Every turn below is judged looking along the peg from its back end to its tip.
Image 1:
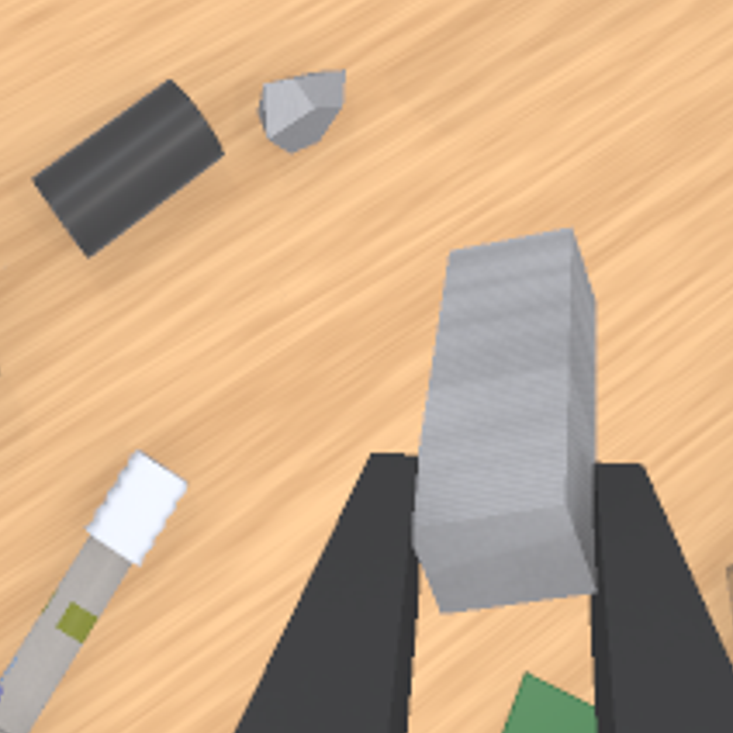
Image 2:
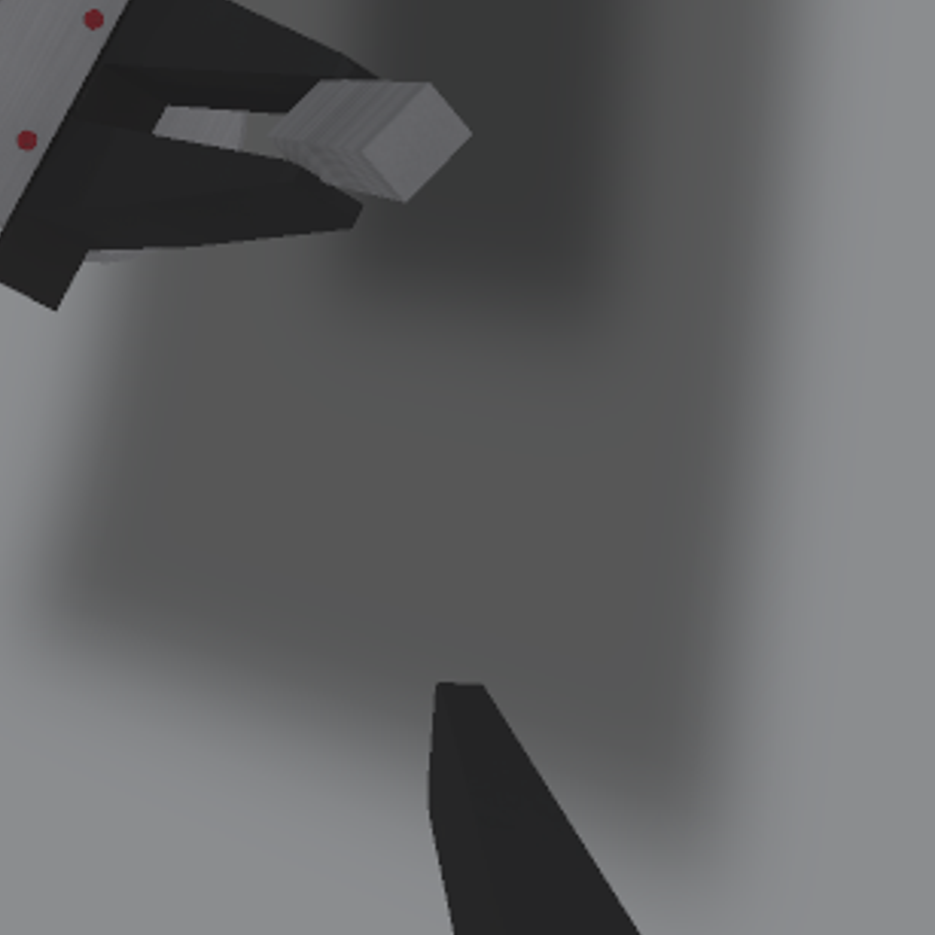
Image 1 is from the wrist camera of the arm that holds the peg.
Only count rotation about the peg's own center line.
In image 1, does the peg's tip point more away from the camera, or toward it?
away
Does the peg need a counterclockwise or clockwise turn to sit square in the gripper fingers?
clockwise
